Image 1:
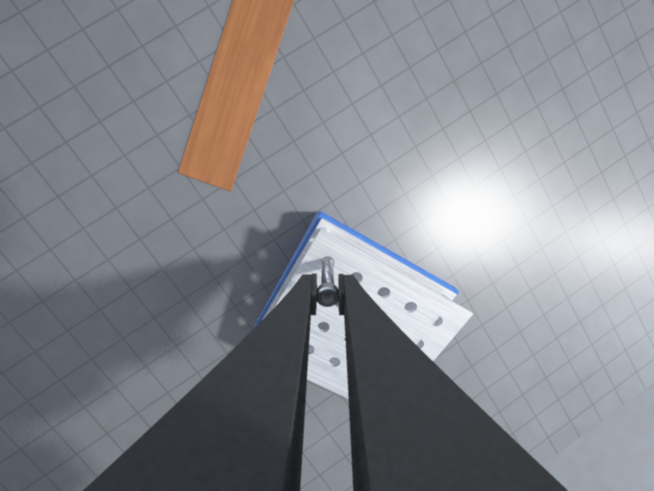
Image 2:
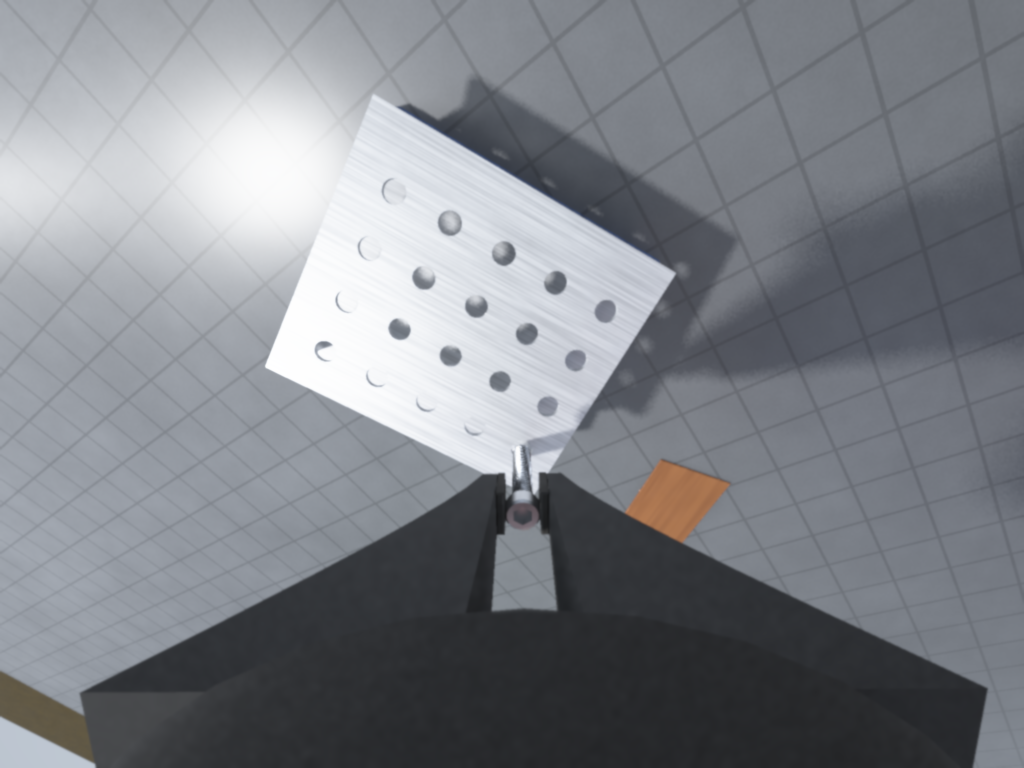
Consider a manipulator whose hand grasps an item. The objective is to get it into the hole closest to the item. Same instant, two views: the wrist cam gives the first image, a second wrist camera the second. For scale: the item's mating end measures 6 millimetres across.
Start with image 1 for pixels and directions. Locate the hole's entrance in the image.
(327, 262)
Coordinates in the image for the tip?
(327, 263)
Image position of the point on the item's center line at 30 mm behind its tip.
(327, 290)
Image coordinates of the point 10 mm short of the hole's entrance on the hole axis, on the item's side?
(327, 270)
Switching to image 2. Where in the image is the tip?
(521, 452)
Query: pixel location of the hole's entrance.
(521, 449)
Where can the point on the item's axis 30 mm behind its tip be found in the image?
(522, 502)
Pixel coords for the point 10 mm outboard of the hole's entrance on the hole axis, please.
(522, 464)
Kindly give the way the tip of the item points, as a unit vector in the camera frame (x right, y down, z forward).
[0.01, -0.31, 0.95]
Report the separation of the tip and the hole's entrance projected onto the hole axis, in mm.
1.6 mm
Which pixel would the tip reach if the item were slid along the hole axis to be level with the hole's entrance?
(521, 450)
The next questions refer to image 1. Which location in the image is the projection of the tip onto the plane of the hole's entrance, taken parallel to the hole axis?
(327, 262)
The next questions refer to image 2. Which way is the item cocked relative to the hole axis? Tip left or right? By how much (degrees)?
0°
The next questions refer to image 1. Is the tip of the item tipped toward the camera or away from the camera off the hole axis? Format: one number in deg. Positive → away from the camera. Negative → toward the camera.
0
